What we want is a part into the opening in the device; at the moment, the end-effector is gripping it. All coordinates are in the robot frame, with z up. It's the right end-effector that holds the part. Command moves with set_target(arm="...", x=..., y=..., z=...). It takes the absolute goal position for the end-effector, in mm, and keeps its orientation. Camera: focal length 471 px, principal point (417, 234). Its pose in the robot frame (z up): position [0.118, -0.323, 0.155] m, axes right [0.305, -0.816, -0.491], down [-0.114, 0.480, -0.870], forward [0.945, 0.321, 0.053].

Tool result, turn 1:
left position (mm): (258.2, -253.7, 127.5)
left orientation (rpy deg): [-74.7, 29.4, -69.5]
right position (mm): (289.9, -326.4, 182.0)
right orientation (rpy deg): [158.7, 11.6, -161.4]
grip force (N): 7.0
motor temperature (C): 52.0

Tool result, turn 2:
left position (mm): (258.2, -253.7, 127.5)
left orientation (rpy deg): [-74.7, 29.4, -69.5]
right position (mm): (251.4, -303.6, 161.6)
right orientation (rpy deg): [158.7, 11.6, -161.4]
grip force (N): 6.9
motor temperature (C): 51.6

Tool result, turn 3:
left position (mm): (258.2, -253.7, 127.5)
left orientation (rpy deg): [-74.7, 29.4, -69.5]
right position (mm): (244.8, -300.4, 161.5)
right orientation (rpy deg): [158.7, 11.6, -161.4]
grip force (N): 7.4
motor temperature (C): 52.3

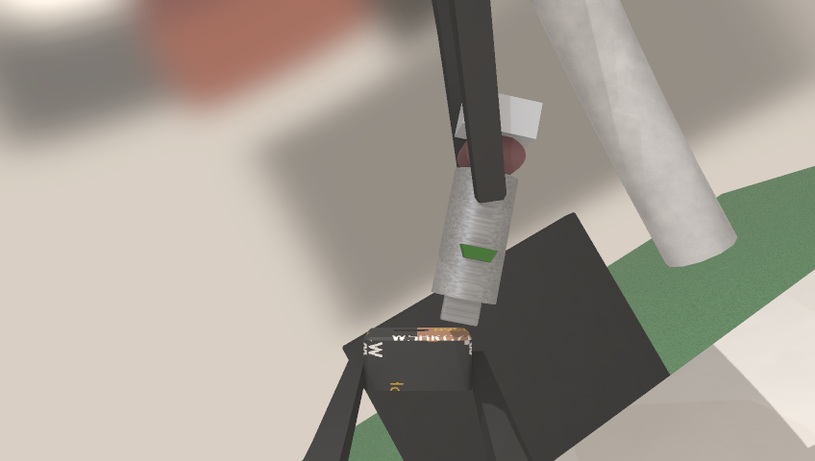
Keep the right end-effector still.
set_target(arm="right", x=244.8, y=-300.4, z=161.5)
